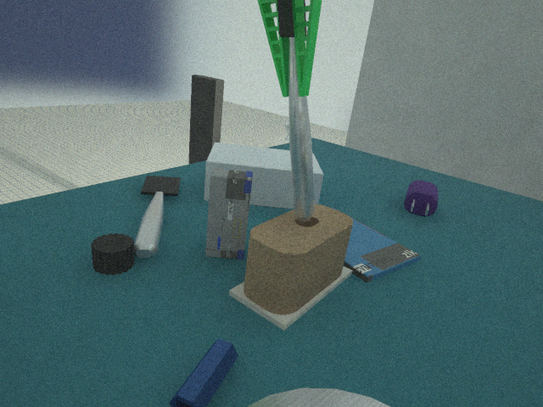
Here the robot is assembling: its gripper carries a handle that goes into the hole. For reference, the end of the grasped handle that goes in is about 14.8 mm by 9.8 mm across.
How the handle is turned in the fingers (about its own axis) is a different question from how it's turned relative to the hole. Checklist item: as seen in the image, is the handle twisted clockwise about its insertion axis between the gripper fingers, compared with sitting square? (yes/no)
No
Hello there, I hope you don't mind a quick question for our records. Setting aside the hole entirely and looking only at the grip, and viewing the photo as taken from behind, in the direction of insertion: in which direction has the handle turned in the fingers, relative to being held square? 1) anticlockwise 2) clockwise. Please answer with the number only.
1
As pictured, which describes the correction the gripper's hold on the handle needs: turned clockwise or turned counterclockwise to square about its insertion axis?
It needs to be turned clockwise.
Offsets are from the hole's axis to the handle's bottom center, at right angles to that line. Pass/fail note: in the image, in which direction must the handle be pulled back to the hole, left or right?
Right
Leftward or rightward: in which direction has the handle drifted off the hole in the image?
Leftward
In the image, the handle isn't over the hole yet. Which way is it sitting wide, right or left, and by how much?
Left, 1 mm
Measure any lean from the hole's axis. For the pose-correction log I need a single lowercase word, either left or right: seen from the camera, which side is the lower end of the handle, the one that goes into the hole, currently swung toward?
right
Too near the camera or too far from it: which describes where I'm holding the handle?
Too near the camera.
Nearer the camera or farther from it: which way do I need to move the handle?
Farther from it.
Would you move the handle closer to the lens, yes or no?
No
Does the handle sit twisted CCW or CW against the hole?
It sits twisted 14° CCW.
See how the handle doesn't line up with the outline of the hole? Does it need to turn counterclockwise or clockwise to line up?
clockwise
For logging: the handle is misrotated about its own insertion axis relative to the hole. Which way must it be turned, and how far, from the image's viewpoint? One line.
clockwise 14 degrees
